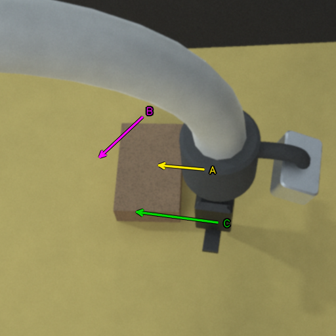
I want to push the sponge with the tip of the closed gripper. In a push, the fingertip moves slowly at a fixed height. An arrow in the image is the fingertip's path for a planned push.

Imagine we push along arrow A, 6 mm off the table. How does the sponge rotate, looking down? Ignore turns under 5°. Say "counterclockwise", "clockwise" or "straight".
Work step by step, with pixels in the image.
The push goes from (203, 169) to (159, 165).
In the image, it goes mostly left.
The center of mass is at (150, 171). Projected to the push's height, it's at (151, 175).
The push's line passes above the center of mass.
Pushing left, above the center of mass, turns it counterclockwise.
Answer: counterclockwise
